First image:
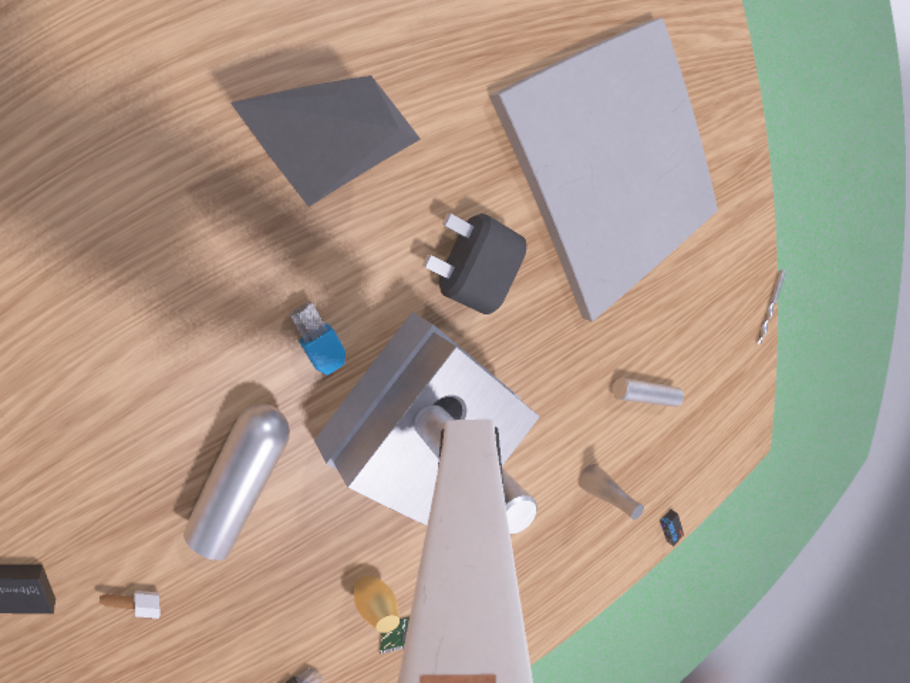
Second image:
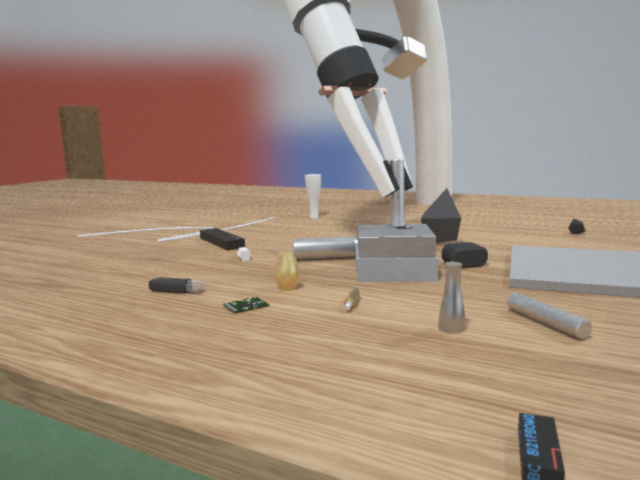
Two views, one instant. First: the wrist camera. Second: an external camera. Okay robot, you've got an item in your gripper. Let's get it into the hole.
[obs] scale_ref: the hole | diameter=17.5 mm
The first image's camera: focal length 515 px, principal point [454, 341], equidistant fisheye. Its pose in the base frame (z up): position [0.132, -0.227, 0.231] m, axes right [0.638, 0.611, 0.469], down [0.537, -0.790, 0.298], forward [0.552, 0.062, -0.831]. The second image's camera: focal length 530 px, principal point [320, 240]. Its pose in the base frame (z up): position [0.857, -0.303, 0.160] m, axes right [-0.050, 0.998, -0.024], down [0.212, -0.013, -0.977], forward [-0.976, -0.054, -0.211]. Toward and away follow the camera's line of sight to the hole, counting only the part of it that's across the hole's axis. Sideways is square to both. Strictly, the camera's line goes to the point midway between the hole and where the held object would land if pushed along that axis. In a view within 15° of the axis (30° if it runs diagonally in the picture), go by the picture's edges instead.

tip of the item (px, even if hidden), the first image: [429, 420]
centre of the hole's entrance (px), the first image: [447, 415]
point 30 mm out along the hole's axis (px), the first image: [480, 446]
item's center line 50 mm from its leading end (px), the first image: [483, 479]
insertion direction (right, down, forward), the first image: [-0.47, -0.30, 0.83]
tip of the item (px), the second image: [398, 226]
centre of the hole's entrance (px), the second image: [404, 227]
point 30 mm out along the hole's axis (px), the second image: [404, 200]
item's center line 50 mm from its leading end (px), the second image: [397, 181]
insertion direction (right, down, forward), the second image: [0.02, 0.98, 0.21]
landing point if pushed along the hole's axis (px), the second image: [398, 226]
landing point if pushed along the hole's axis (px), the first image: [429, 419]

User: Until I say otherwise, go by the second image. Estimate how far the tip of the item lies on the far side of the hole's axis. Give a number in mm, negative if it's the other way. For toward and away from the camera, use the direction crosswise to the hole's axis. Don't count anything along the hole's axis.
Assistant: 6

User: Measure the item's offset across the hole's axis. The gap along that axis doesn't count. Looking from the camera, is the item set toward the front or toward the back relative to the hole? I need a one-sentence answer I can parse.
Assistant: It is set toward the back.

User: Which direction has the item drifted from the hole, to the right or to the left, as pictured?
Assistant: It has drifted to the left.

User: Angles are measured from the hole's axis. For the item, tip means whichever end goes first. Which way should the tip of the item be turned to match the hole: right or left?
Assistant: Left

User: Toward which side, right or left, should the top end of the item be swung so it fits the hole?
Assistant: right

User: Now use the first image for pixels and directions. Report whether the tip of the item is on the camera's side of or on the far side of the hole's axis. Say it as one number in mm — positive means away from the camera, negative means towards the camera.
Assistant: -6
